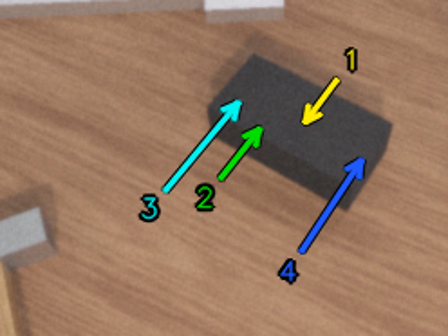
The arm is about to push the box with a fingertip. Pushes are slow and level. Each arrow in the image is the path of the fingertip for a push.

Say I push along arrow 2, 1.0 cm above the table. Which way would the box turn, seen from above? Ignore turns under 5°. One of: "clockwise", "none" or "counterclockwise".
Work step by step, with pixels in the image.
The push goes from (220, 177) to (259, 129).
In the image, it goes mostly up.
The center of mass is at (298, 129). Projected to the push's height, it's at (298, 134).
The push's line passes left of the center of mass.
Pushing up, left of the center of mass, turns it clockwise.
Answer: clockwise
